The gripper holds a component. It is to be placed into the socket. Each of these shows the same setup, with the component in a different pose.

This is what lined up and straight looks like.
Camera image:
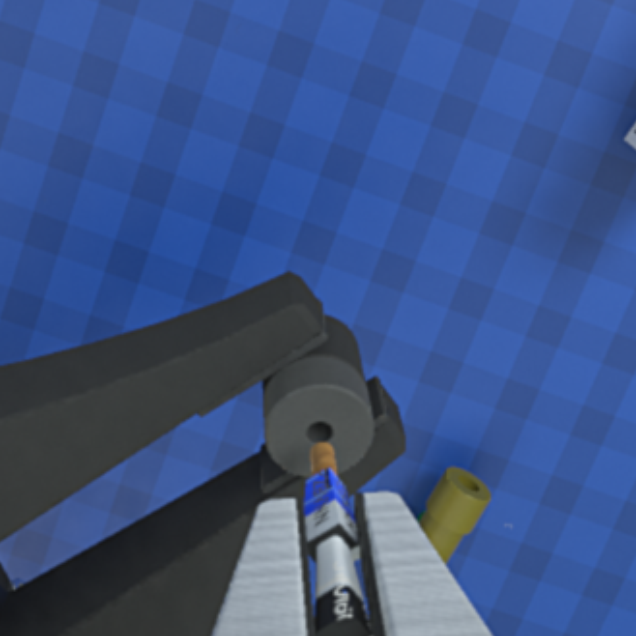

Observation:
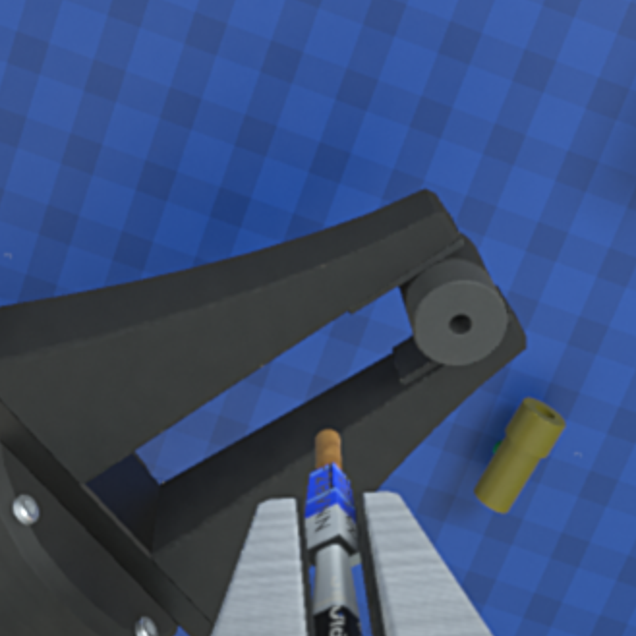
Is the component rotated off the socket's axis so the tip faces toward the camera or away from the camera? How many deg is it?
Toward, 9°

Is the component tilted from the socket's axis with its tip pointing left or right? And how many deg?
Right, 5°
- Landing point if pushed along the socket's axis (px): (315, 342)

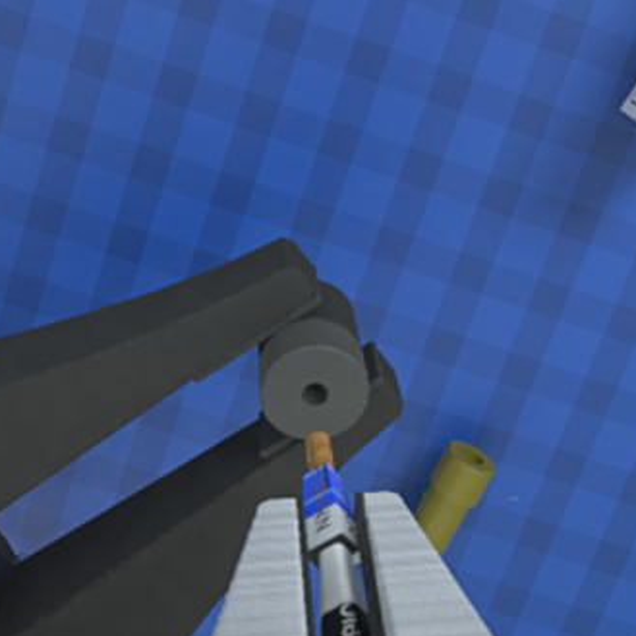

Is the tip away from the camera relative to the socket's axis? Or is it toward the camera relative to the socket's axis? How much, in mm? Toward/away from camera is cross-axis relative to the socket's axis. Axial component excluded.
Away, 3 mm

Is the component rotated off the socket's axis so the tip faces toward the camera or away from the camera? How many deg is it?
Toward, 9°

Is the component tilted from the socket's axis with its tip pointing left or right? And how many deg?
Left, 2°
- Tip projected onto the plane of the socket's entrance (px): (313, 411)

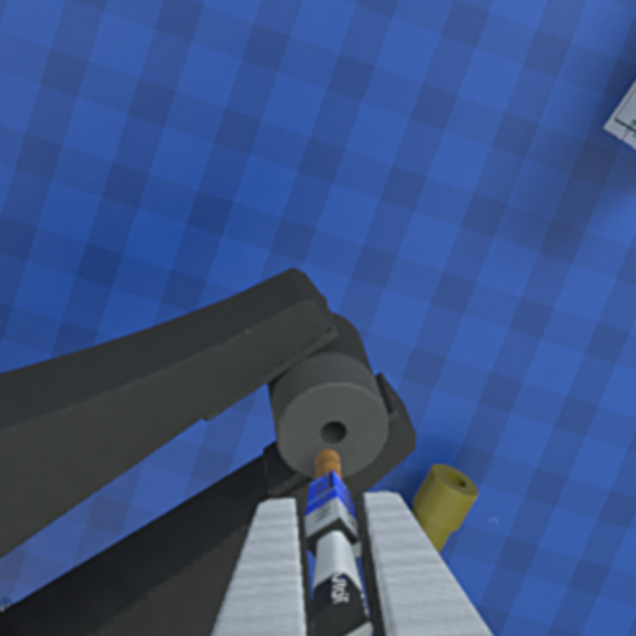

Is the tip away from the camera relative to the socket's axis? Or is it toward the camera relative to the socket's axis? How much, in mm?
Away, 4 mm

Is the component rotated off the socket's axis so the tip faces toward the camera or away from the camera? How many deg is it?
Away, 6°

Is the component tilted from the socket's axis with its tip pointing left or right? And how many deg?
Right, 4°
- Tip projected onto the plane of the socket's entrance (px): (326, 458)

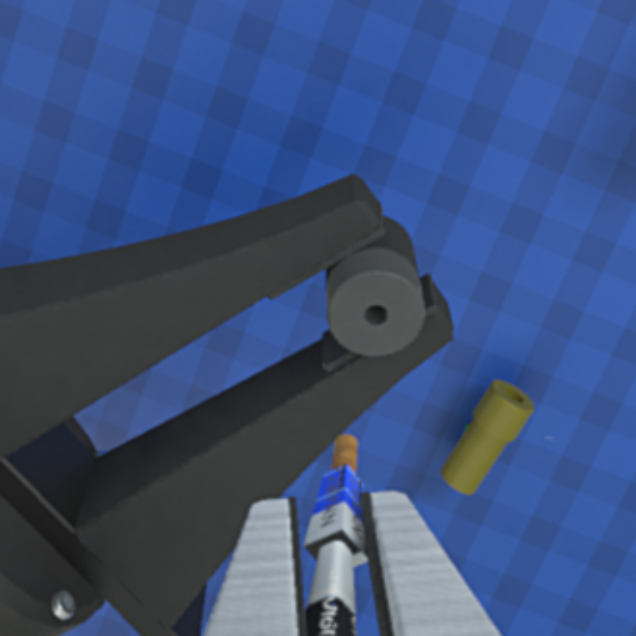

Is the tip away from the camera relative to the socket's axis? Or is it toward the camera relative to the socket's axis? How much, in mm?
Away, 5 mm

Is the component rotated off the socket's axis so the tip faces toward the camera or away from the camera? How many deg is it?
Toward, 3°

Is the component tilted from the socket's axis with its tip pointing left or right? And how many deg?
Right, 5°
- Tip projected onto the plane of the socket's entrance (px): (341, 341)

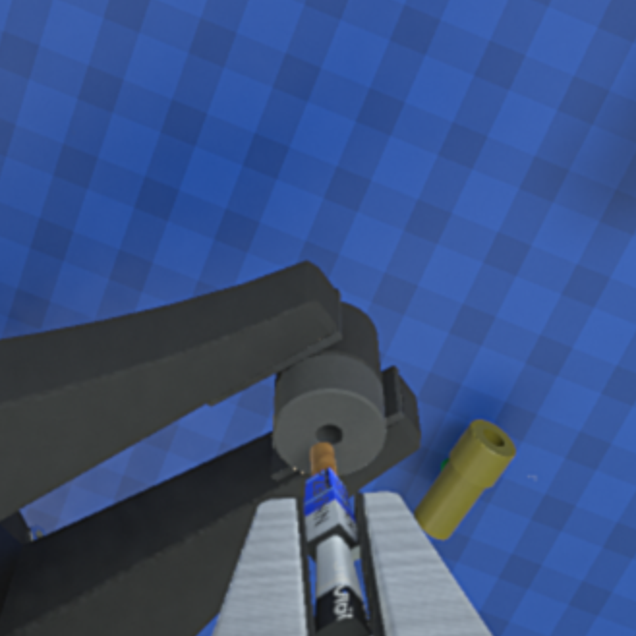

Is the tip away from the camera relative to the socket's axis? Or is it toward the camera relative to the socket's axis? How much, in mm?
Away, 3 mm

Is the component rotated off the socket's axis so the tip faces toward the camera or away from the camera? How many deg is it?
Away, 7°

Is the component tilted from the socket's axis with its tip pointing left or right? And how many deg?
Left, 4°
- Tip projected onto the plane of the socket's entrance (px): (321, 450)

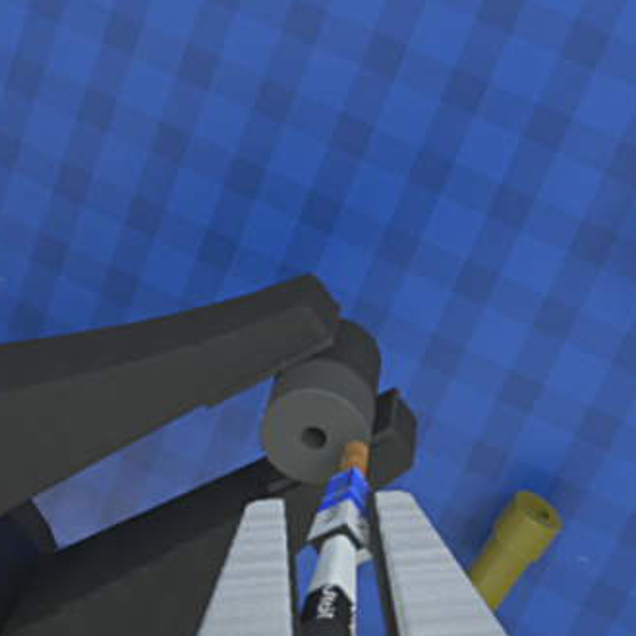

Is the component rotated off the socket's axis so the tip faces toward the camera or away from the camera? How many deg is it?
0°

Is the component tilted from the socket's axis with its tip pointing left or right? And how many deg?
0°
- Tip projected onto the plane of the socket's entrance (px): (357, 443)

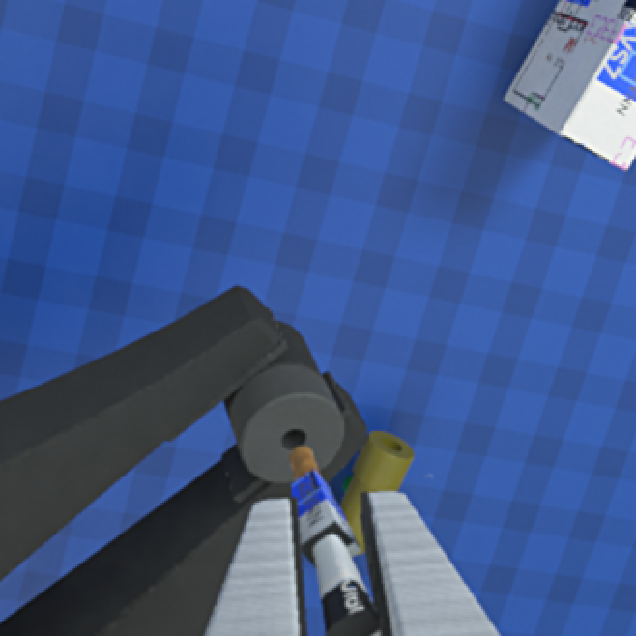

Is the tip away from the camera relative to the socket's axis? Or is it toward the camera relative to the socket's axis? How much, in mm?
Toward, 4 mm

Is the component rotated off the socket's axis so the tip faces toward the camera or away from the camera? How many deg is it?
Away, 5°

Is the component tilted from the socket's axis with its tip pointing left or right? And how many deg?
Right, 3°
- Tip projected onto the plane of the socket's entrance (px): (287, 422)
